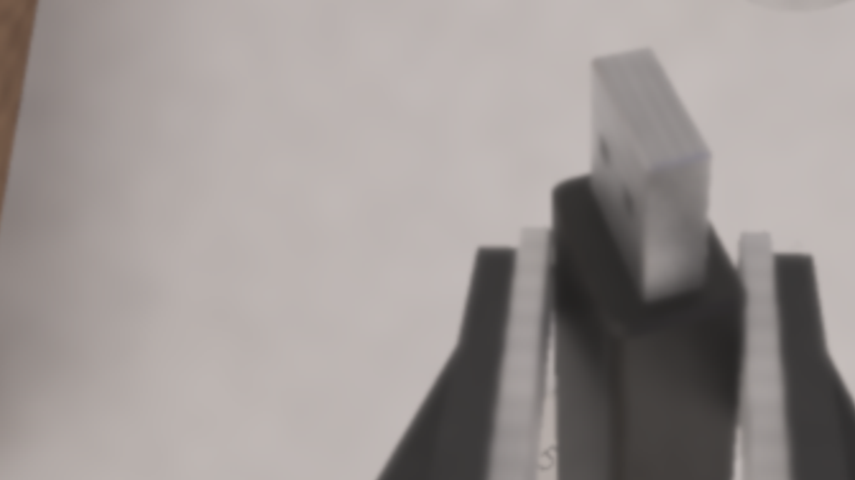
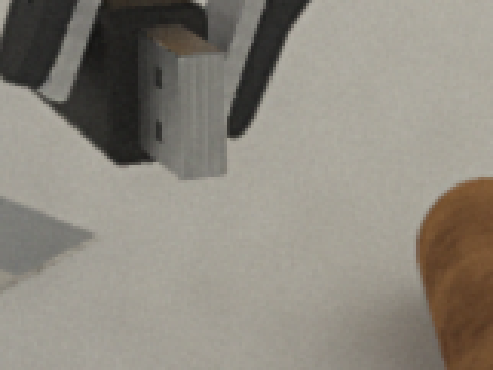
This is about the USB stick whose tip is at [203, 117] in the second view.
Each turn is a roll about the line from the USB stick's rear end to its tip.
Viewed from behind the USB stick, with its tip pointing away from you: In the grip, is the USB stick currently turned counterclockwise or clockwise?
clockwise
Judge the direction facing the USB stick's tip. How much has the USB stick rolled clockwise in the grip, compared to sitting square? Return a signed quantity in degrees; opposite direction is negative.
-20
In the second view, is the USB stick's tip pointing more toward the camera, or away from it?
toward
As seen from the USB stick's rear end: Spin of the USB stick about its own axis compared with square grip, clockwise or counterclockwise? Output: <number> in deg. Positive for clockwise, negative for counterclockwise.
20
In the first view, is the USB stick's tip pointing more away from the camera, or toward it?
toward
